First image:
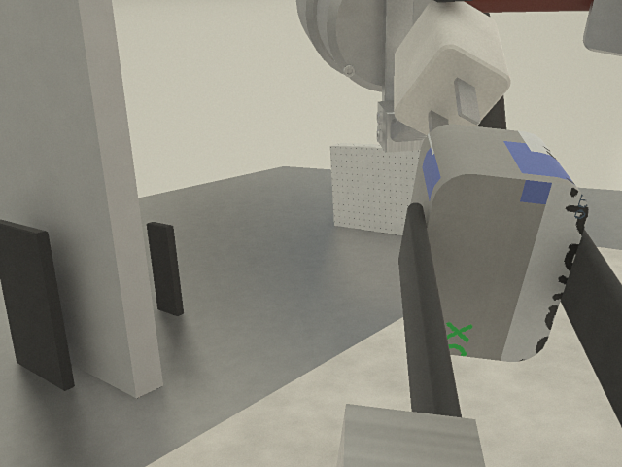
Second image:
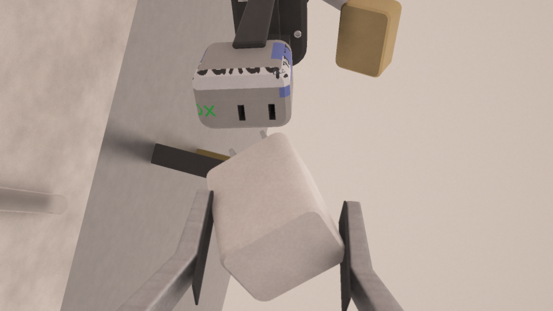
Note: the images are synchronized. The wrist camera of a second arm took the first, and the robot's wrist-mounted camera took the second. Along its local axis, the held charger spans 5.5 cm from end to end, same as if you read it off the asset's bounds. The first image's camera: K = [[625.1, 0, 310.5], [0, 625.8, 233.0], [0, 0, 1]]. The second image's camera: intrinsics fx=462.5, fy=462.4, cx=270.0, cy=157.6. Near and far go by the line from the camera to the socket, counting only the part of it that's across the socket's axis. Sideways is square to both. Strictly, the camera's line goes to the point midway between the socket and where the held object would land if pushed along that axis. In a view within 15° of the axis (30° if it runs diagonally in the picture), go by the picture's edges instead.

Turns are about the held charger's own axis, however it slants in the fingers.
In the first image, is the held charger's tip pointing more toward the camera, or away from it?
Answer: toward

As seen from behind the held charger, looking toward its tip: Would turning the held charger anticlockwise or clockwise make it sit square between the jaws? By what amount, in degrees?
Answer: clockwise, 31 degrees

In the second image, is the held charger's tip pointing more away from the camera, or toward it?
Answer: away
